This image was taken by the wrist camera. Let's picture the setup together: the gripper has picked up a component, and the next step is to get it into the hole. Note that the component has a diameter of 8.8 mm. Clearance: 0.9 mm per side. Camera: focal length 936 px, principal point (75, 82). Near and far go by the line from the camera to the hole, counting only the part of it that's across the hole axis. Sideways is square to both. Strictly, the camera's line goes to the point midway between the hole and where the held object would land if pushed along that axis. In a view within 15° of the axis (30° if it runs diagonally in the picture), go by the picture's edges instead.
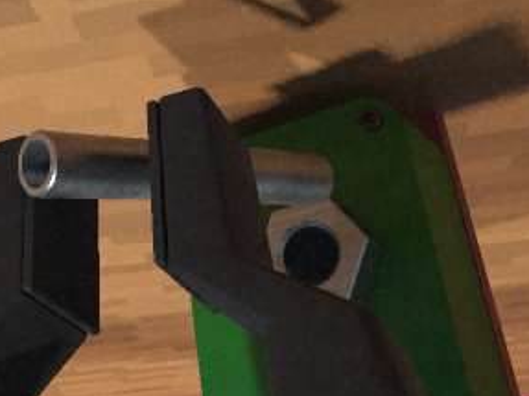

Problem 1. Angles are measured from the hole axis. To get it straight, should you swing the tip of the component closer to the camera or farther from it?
farther

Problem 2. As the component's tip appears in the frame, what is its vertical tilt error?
Tip tilted up

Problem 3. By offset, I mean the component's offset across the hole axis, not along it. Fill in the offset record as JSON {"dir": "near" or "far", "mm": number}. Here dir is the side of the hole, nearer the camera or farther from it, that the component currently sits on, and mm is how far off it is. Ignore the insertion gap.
{"dir": "near", "mm": 2}

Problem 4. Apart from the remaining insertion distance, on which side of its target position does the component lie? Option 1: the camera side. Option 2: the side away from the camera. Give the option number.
1

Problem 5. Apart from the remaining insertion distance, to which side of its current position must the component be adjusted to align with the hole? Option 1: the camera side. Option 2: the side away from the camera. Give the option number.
2

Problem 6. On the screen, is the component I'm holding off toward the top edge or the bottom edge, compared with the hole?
top
